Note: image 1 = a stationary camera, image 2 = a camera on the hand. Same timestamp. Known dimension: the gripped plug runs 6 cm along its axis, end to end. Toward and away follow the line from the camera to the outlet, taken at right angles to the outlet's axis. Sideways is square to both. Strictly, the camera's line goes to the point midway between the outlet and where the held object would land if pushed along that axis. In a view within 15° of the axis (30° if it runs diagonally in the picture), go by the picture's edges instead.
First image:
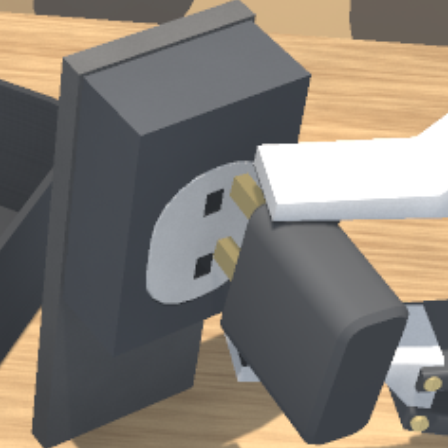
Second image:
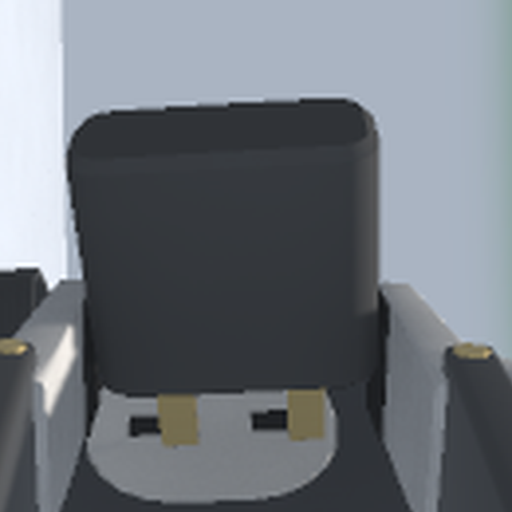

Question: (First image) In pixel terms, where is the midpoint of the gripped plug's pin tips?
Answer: (229, 214)

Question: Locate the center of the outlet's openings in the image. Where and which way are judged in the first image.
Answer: (208, 234)

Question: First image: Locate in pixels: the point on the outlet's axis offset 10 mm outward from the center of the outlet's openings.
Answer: (231, 258)

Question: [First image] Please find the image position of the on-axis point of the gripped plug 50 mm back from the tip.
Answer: (336, 352)

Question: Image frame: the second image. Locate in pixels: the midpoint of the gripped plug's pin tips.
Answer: (243, 437)

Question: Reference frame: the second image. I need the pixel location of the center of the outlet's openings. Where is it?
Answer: (211, 423)

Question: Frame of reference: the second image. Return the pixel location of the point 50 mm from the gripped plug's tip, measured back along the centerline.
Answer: (225, 186)

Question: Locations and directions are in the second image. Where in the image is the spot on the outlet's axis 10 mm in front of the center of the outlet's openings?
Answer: (210, 382)

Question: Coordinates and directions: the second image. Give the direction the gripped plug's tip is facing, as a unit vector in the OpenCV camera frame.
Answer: [0.08, 0.83, 0.55]

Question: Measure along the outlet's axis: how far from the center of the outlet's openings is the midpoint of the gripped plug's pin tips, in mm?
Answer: 1 mm

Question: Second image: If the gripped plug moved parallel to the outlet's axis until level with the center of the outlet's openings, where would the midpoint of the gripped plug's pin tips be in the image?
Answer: (243, 441)

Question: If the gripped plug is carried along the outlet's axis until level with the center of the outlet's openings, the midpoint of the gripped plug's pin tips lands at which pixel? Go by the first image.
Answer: (226, 212)

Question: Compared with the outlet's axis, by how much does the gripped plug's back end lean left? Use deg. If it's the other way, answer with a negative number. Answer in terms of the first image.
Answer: 5

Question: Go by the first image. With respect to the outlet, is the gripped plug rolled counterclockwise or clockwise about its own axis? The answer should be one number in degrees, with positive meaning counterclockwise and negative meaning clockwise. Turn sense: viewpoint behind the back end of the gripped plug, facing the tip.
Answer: -3

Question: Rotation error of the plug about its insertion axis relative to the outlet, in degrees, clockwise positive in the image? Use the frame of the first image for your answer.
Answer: +3

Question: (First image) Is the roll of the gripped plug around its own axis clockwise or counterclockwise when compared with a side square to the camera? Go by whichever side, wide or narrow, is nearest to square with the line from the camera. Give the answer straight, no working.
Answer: clockwise

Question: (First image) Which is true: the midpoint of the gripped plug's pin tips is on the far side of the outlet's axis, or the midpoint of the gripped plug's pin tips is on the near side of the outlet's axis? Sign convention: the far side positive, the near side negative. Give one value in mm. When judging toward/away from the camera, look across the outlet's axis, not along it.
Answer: -2

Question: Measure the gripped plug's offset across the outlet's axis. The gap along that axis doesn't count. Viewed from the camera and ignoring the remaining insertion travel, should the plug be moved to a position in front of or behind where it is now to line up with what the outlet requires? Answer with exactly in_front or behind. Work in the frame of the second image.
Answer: behind

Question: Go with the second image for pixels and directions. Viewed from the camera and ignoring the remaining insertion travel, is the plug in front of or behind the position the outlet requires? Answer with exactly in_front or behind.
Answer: in_front

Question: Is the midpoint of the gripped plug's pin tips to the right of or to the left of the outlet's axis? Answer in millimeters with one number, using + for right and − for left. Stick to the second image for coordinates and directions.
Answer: 6

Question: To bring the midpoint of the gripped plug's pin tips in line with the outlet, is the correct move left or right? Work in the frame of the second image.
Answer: left

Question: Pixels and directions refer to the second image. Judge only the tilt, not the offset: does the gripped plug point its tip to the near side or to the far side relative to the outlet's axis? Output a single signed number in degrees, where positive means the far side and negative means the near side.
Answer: -5

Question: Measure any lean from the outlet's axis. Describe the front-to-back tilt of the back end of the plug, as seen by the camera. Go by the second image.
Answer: Leaning away from the camera
